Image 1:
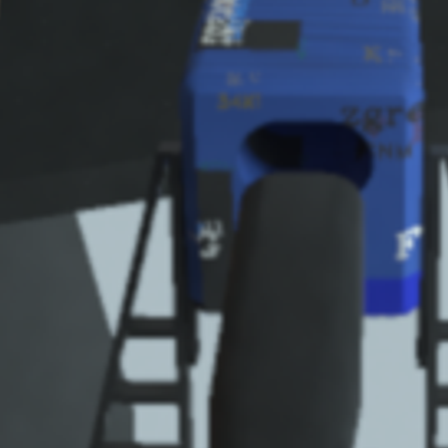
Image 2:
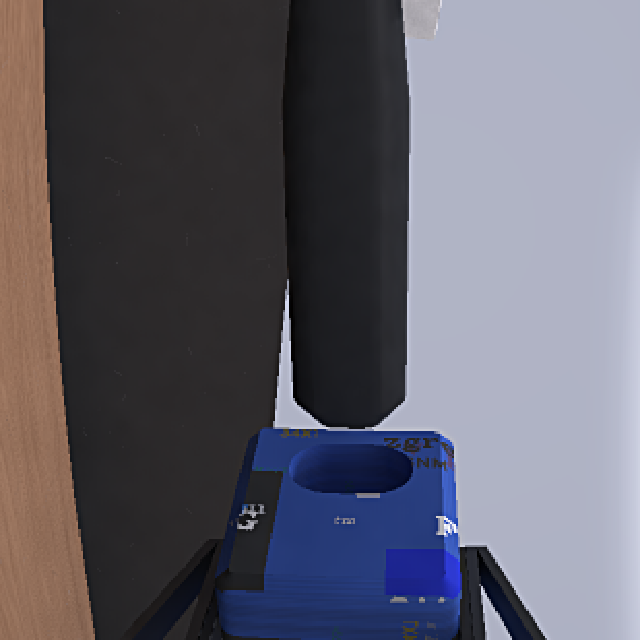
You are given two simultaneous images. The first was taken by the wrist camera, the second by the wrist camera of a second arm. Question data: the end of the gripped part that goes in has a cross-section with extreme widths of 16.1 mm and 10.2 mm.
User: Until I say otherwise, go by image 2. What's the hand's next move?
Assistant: It's lined up and straight, so push it straight in.
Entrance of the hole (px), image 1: (305, 162)
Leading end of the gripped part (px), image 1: (302, 194)
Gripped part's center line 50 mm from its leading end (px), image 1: (283, 421)
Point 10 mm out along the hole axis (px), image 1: (302, 196)
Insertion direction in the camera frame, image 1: [-0.01, -0.33, 0.94]
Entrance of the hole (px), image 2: (350, 468)
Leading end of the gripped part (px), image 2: (349, 417)
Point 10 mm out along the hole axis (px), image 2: (349, 412)
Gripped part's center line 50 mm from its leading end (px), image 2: (345, 77)
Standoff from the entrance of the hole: 9.3 mm
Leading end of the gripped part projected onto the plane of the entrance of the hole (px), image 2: (350, 468)
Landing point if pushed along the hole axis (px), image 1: (305, 162)
